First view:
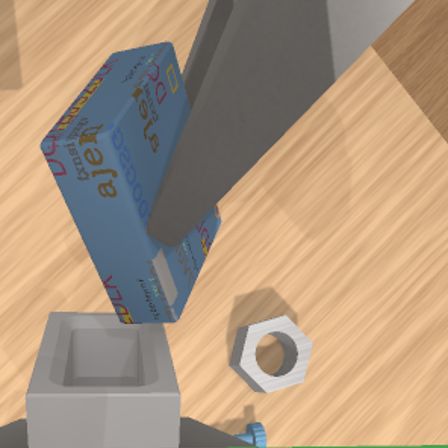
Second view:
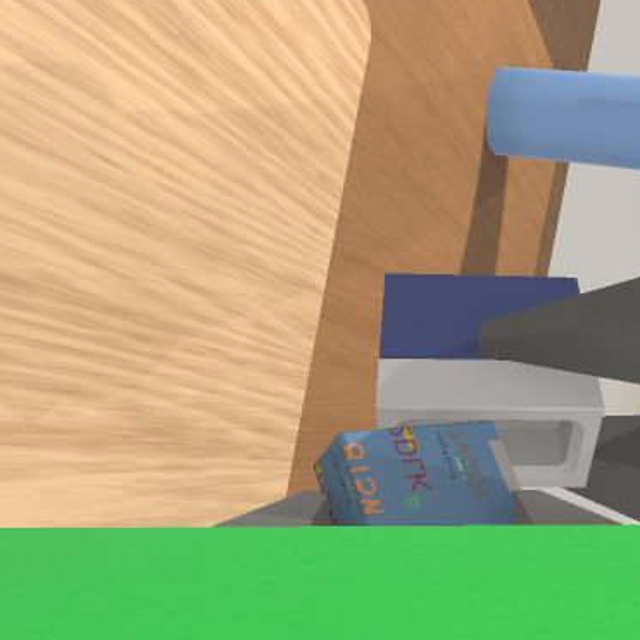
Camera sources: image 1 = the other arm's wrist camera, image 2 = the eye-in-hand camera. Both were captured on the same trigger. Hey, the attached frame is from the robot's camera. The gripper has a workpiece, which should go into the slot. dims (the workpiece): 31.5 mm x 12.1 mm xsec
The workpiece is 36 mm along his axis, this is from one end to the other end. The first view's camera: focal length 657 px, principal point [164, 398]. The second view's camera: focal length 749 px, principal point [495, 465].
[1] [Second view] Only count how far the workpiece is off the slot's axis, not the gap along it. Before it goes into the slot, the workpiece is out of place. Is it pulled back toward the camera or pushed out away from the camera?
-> Pulled back
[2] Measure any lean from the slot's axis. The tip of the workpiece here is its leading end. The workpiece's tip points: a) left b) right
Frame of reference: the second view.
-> a
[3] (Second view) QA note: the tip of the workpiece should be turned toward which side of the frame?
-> Right
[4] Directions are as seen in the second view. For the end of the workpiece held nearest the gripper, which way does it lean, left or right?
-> right
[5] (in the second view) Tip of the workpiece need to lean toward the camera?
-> No
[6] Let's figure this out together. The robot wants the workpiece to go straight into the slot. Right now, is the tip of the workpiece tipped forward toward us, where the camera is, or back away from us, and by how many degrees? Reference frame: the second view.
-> Forward toward us, 22 degrees.
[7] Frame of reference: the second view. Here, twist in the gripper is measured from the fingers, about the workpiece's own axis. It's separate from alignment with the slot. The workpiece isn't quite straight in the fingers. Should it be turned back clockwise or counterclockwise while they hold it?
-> It should be turned back counterclockwise, 30 degrees.
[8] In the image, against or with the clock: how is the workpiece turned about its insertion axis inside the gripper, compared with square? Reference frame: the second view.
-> with the clock
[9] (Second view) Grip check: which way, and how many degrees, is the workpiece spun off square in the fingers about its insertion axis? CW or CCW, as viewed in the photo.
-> CW 30°
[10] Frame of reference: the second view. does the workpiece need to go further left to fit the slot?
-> no
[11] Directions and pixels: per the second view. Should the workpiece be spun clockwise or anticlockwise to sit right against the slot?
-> anticlockwise
